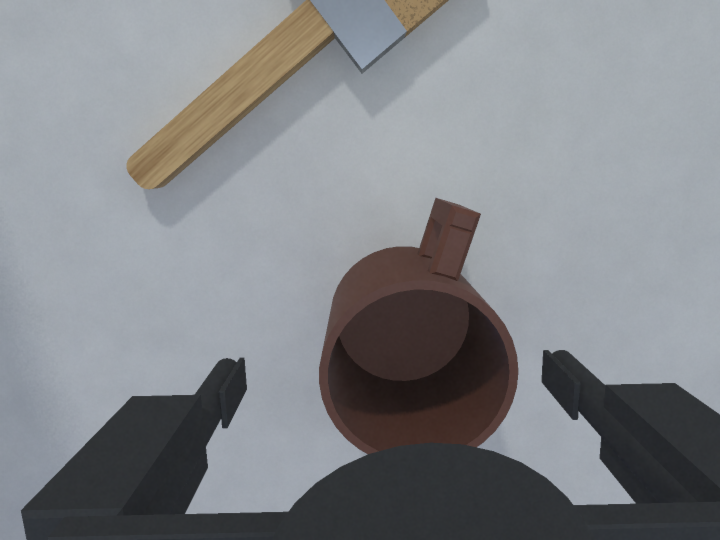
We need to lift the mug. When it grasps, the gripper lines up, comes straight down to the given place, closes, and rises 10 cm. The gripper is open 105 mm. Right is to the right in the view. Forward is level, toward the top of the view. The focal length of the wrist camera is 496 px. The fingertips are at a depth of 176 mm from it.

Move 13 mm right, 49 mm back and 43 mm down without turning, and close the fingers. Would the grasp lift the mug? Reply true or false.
false
